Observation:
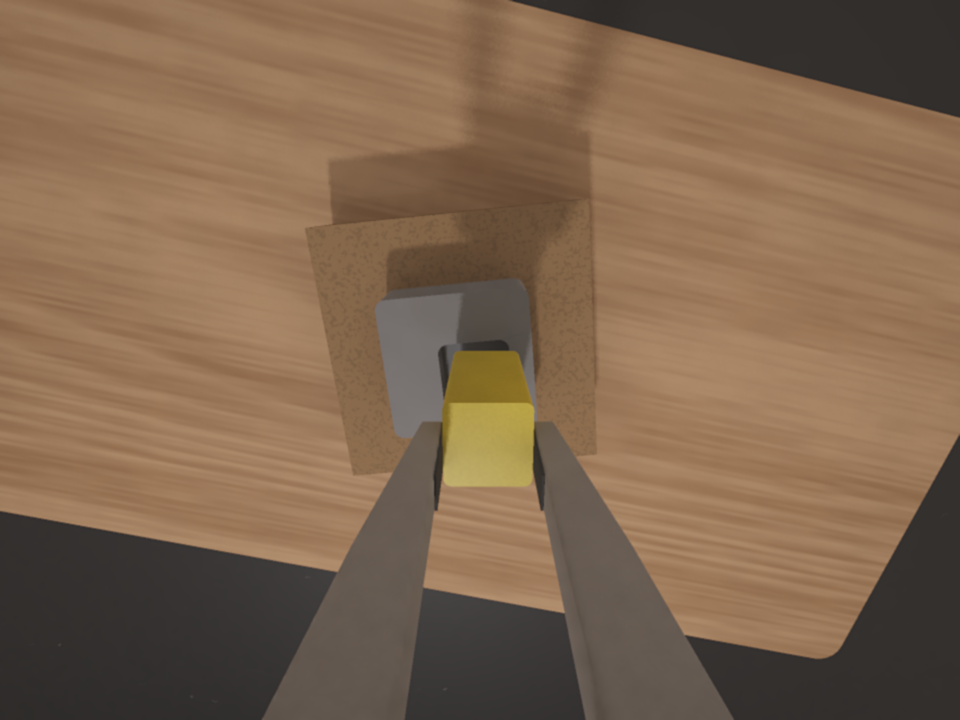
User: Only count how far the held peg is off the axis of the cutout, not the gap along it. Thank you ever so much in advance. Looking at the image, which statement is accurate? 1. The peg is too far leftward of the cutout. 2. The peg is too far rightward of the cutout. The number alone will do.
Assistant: 2

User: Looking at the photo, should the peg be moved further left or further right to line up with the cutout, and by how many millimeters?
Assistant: Further left, 3.5 mm

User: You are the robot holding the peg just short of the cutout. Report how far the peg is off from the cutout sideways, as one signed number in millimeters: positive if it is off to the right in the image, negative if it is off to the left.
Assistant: +3.5 mm

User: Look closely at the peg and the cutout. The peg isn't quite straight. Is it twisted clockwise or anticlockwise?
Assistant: clockwise

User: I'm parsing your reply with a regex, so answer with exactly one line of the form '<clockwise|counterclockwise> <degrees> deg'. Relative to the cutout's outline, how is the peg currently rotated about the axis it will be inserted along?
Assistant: clockwise 6 deg

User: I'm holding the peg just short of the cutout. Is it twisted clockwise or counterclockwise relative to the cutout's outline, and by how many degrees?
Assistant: Clockwise, 6 degrees.

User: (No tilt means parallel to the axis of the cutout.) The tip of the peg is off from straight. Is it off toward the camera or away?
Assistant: away

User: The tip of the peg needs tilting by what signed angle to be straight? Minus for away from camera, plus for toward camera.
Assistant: +2°
